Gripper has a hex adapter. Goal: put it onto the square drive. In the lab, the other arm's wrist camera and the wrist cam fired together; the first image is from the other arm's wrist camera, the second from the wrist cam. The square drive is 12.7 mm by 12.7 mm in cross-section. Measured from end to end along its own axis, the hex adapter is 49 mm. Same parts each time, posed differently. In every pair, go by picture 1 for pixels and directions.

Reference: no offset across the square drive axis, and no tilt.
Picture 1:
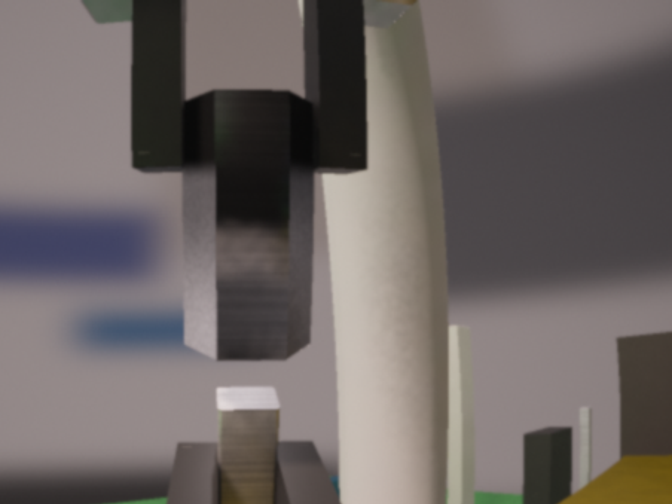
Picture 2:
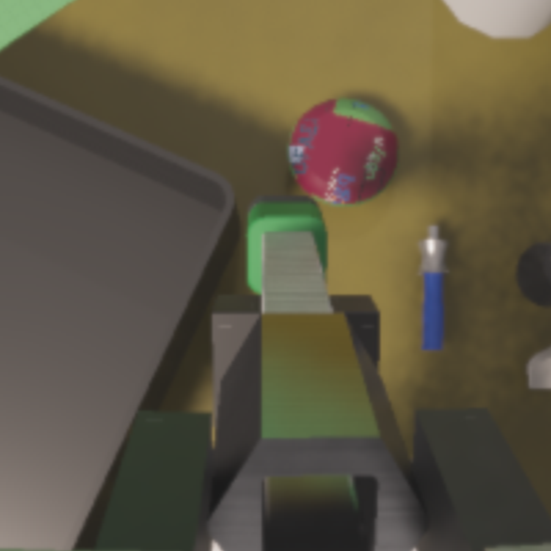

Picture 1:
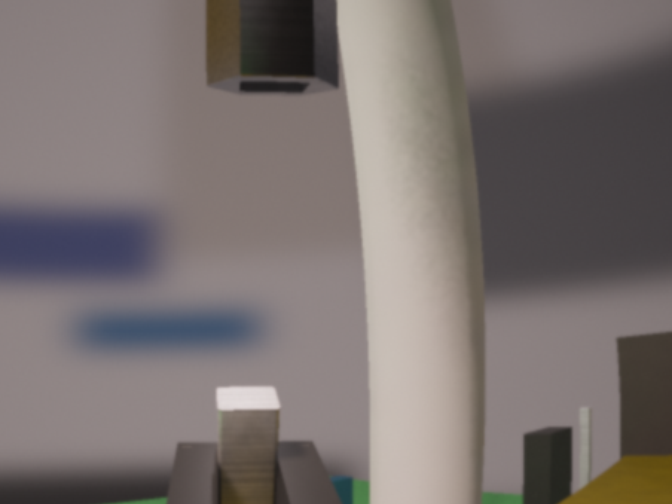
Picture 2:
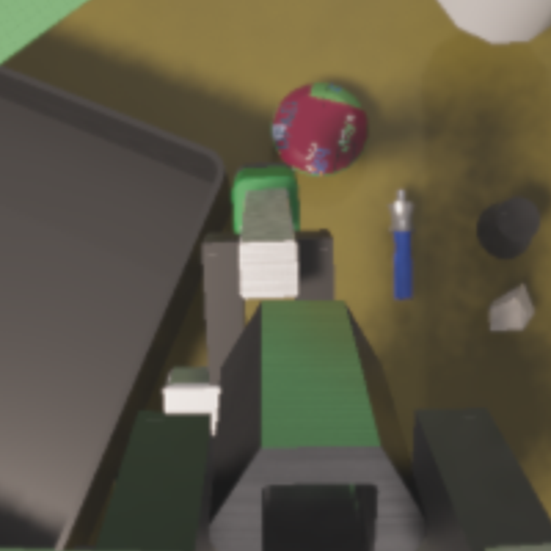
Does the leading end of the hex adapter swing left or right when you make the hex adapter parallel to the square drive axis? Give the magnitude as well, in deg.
0.2° right
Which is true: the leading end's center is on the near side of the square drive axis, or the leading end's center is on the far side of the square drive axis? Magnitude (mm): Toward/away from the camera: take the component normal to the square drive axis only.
0 mm
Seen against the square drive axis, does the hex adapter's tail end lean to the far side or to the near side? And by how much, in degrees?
3.5° to the near side
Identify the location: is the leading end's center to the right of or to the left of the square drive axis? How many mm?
5 mm right
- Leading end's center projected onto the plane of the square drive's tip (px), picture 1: (270, 398)
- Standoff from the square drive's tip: 64 mm
